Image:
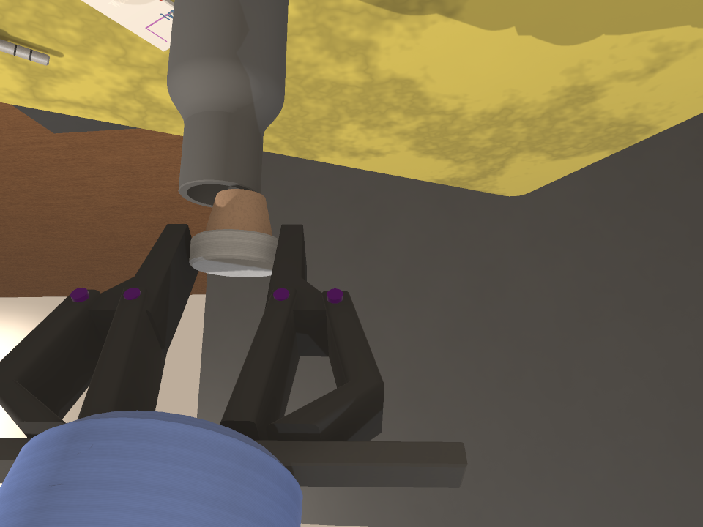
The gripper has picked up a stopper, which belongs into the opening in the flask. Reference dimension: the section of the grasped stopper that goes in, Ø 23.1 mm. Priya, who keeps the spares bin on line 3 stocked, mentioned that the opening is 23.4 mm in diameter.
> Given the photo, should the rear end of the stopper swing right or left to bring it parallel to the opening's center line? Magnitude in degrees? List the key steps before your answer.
Leading end at (241, 197)
20 mm back along its center line: (238, 251)
If it were straight, that would be at (238, 251)
The difference has a component of 0.0 px left
At about 2.9 px/mm, that's 0.0 / 2.9 = 0.0 mm
Its rear end leans asin(0.0 / 20) = 0° that way
Answer: 0°
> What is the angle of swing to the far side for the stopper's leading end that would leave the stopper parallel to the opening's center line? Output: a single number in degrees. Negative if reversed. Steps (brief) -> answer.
Leading end at (241, 197)
20 mm back along its center line: (238, 251)
If it were straight, that would be at (238, 251)
The difference has a component of 0.0 px to the far side
At about 0.68 px/mm, that's 0.0 / 0.68 = 0.0 mm
Its rear end leans asin(0.0 / 20) = 0° that way
Answer: 0
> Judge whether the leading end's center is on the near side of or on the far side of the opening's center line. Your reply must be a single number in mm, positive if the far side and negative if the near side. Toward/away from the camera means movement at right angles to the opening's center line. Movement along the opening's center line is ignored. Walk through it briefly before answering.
Leading end at (241, 197), opening at (220, 196)
Gap along the axis ≈ 1.8 mm
Pushed straight in, it lands at (241, 193)
Its miss has a component of 5.1 px to the near side
Scale that way ≈ 0.95 px/mm
Offset = 5.1 / 0.95 = 5.4 mm
Answer: -5.4
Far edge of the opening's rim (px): (220, 206)
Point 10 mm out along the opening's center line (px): (218, 222)
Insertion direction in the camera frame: [0.01, -0.98, 0.22]
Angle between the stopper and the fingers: 36°
